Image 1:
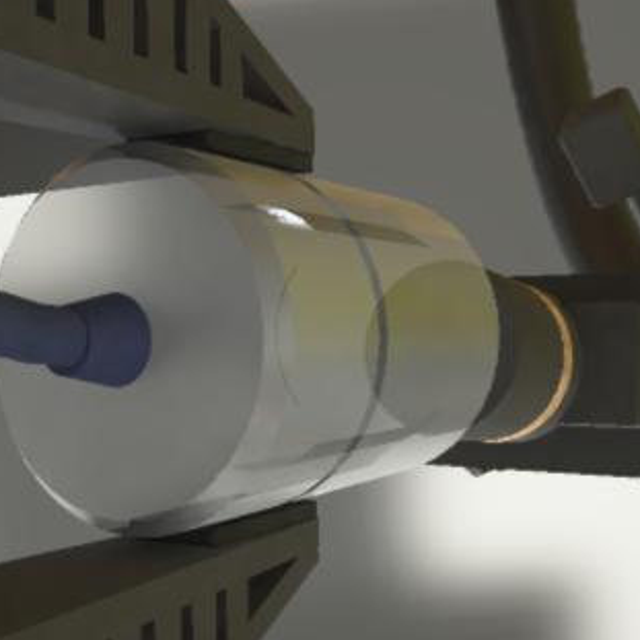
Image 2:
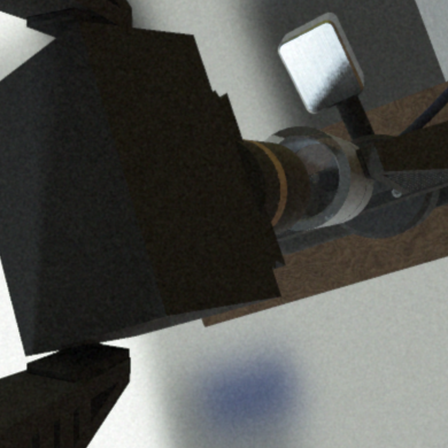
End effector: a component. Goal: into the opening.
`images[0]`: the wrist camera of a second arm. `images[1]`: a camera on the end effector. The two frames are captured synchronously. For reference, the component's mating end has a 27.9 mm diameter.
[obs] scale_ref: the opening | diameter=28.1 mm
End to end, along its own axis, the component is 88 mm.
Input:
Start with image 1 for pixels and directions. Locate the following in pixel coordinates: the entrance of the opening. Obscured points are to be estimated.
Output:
(370, 335)
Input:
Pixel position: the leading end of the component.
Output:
(438, 348)
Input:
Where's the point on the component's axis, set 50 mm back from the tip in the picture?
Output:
(550, 371)
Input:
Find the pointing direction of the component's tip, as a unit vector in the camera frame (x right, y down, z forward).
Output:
[-0.49, -0.10, -0.87]
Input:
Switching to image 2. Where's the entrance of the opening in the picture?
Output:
(296, 178)
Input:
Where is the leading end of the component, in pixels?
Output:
(267, 188)
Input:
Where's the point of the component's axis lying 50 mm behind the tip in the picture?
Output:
(172, 193)
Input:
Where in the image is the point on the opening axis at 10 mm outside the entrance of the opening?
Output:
(288, 177)
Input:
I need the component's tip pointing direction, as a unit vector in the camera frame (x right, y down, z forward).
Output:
[0.59, -0.05, 0.81]
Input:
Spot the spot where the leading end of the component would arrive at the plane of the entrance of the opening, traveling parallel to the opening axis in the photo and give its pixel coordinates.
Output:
(294, 189)
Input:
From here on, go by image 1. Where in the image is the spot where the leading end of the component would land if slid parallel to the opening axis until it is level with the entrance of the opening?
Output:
(349, 352)
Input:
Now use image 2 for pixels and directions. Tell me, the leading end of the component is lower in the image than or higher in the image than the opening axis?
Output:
lower
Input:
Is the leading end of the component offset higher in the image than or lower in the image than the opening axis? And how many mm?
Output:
lower, 3.8 mm
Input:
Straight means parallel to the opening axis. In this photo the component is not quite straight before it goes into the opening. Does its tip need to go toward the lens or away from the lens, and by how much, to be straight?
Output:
Away from the lens, 6°
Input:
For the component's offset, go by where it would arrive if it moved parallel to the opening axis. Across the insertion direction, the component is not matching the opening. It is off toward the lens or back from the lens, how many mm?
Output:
Back from the lens, 0.7 mm.
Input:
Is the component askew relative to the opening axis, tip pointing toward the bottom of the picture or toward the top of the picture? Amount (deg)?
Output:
up, 2 deg
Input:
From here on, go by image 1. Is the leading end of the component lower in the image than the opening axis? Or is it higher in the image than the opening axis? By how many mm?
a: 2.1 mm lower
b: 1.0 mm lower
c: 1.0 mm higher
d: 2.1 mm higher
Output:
a
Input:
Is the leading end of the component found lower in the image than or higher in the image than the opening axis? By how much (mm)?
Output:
lower, 2.1 mm
